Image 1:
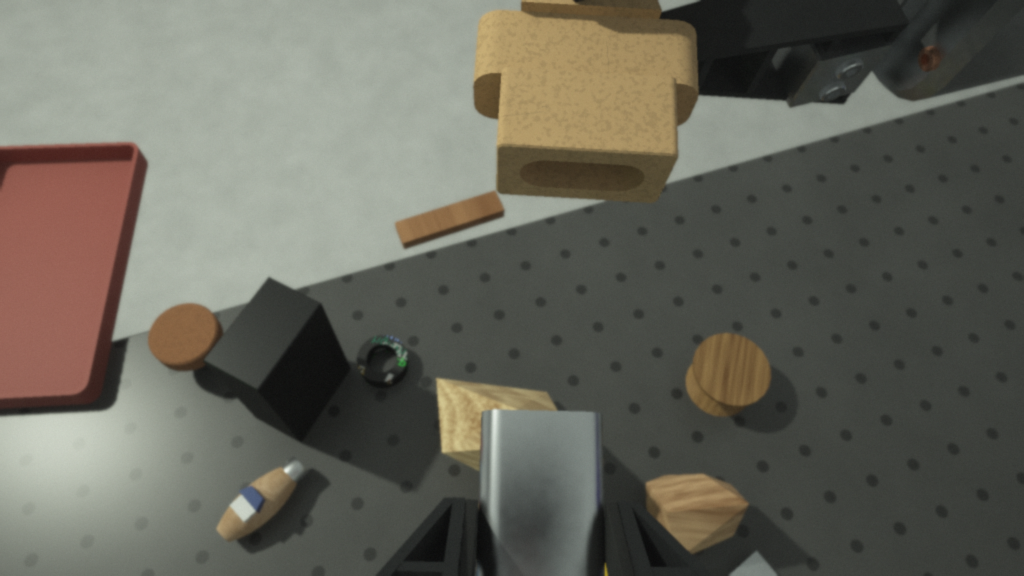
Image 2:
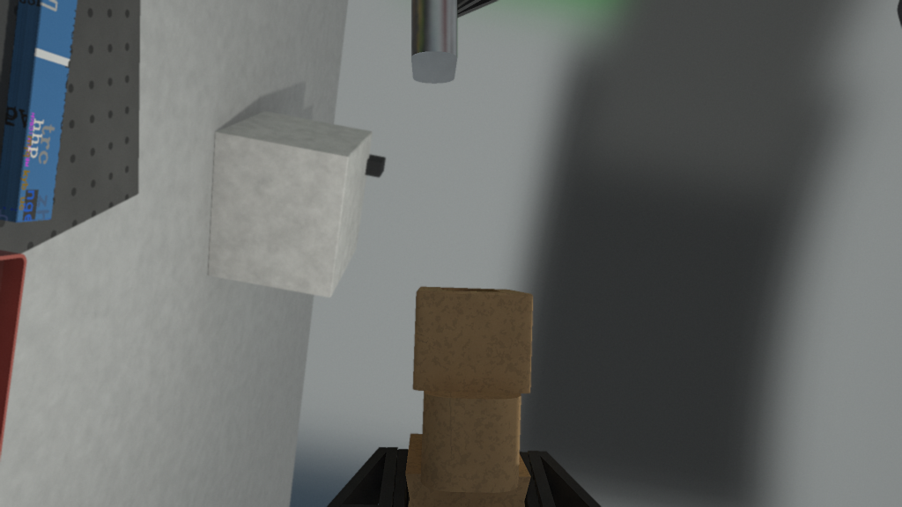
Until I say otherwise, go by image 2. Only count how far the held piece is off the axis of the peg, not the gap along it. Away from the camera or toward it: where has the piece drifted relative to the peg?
Toward it
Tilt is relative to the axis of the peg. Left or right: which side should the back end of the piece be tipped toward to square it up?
Right
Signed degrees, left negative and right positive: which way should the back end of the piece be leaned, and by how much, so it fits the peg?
+2°
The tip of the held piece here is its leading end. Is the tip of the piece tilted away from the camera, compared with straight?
Yes
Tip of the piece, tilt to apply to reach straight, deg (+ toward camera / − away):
2°
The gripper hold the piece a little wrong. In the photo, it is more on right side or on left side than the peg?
Right side
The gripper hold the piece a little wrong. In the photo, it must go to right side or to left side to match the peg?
Left side
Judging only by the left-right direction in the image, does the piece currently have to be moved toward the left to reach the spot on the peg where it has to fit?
Yes
